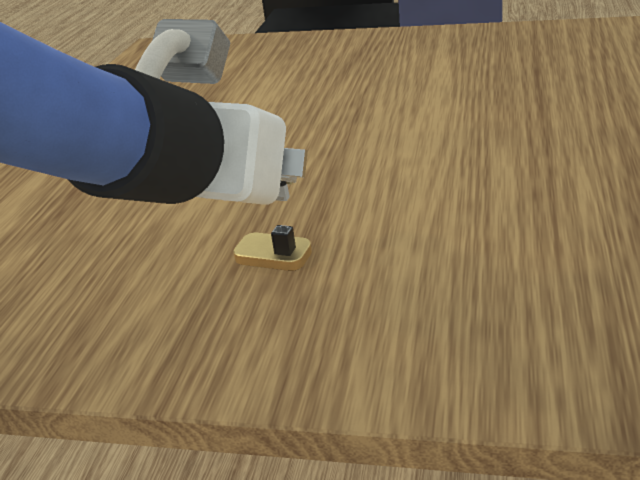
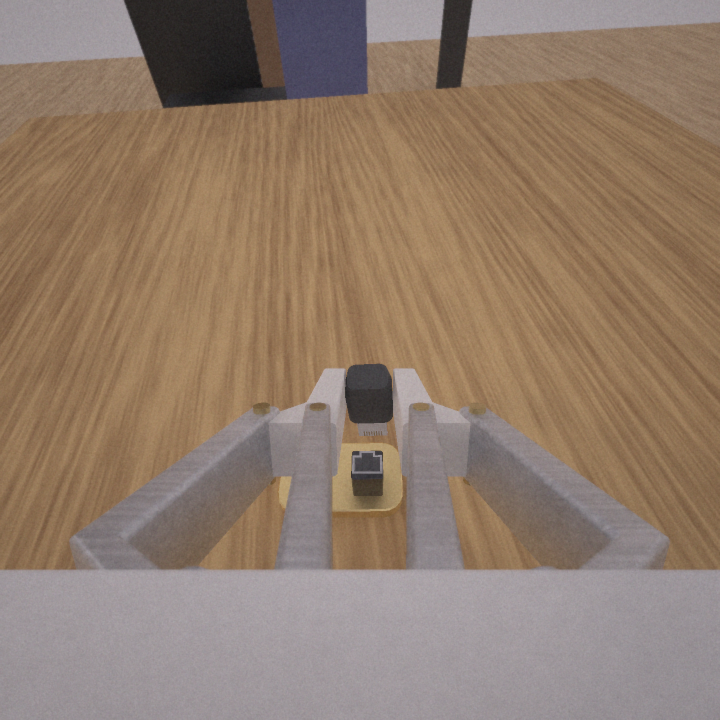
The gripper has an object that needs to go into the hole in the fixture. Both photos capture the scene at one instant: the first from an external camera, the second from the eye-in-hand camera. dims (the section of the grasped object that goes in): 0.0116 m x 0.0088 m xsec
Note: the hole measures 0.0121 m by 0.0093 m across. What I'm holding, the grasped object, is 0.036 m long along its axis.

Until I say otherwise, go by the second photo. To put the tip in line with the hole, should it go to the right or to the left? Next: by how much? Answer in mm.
left, 3.1 mm
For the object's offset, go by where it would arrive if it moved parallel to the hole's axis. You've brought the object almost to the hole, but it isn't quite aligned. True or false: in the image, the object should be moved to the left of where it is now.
True
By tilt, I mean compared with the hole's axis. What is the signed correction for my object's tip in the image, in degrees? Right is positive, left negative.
-3°
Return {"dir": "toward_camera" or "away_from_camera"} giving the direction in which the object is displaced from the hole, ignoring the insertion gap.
{"dir": "away_from_camera"}
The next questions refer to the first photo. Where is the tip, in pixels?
[281, 199]
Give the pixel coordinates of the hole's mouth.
[281, 229]
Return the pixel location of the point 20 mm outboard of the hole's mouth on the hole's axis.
[278, 209]
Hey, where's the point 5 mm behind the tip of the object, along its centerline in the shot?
[280, 193]
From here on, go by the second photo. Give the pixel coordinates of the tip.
[373, 429]
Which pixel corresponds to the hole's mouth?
[367, 464]
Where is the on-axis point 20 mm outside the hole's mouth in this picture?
[366, 443]
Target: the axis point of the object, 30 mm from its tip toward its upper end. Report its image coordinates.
[368, 386]
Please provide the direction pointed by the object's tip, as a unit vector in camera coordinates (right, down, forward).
[0.06, 0.65, 0.76]
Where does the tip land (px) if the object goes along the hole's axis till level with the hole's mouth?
[373, 459]
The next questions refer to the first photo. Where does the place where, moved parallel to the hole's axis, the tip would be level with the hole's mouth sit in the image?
[286, 228]
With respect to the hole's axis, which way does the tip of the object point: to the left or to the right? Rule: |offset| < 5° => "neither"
neither
